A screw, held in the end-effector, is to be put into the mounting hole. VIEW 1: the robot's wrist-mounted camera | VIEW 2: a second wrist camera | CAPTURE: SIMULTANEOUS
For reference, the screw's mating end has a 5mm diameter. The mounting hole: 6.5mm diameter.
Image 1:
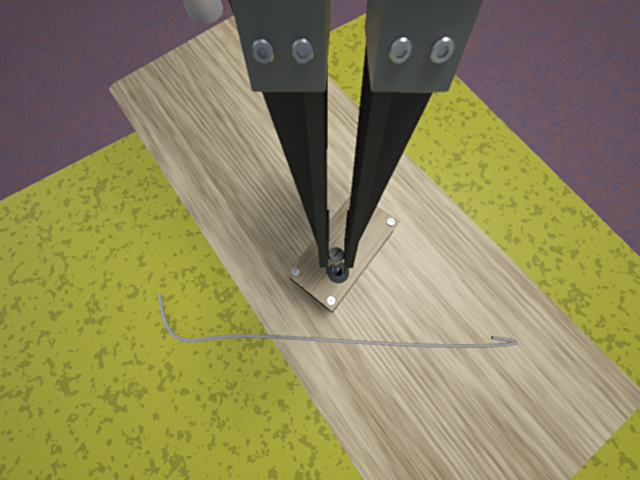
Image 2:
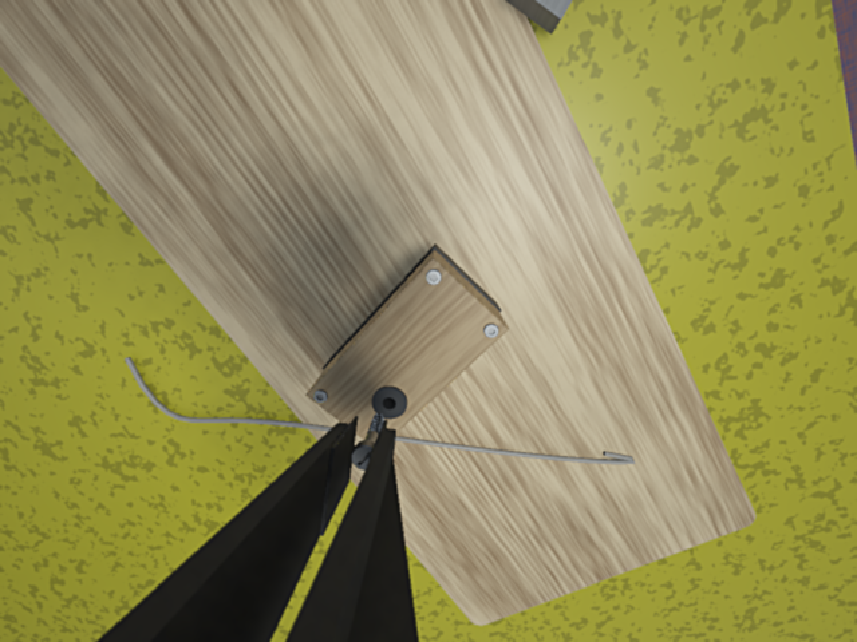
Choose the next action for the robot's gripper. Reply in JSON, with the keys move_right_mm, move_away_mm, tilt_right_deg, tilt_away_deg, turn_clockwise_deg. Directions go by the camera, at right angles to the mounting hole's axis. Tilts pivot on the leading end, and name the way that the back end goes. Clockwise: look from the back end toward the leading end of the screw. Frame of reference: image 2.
{"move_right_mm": 2.6, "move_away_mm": -0.4, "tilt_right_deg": 1, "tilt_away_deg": 8, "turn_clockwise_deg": 0}
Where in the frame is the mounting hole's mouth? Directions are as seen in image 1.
(338, 272)
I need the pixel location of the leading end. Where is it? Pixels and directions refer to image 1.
(335, 269)
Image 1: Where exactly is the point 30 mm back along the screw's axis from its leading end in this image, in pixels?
(336, 254)
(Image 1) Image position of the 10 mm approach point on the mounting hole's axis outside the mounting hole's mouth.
(338, 270)
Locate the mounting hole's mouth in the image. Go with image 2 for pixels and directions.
(389, 403)
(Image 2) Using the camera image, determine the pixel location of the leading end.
(379, 417)
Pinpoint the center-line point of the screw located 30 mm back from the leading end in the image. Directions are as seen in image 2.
(364, 457)
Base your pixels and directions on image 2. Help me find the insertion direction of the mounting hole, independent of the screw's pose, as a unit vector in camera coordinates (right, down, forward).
[0.04, -0.31, 0.95]
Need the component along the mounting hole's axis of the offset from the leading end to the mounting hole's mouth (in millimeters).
12.3 mm
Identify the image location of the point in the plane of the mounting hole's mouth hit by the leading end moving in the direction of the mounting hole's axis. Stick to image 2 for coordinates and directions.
(383, 402)
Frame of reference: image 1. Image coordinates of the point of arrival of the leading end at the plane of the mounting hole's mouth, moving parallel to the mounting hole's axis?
(334, 271)
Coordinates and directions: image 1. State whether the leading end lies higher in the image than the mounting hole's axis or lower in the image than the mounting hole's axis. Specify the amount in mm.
higher, 0.2 mm
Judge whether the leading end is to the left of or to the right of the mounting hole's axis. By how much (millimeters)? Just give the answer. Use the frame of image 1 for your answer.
left, 2.6 mm
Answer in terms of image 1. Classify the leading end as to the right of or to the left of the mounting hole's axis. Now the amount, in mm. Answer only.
left, 2.6 mm
